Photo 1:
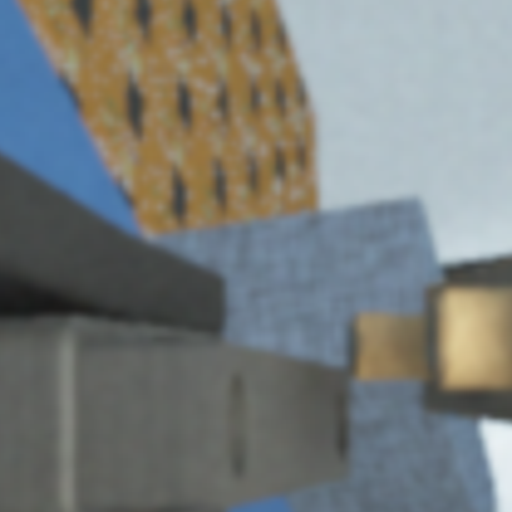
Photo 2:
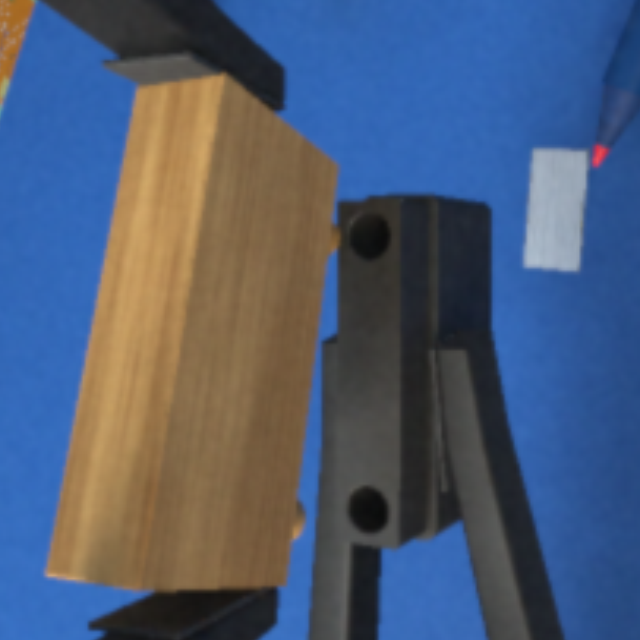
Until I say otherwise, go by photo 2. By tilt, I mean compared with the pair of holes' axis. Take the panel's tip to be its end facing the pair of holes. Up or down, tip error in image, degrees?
Down 16.2°

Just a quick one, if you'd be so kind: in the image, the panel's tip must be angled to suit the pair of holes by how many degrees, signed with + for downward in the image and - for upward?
-16.2°

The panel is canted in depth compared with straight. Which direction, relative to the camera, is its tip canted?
Away from the camera

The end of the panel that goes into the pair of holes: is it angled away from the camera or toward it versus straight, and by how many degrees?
Away from the camera, 5.2°

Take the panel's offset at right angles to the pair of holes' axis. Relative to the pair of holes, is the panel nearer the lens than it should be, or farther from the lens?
Farther

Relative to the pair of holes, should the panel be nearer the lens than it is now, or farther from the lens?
Nearer

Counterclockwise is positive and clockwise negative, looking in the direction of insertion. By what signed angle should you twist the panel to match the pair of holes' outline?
-2.3°

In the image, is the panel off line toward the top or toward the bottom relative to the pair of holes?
Toward the top

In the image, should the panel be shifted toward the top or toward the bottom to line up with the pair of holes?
Toward the bottom
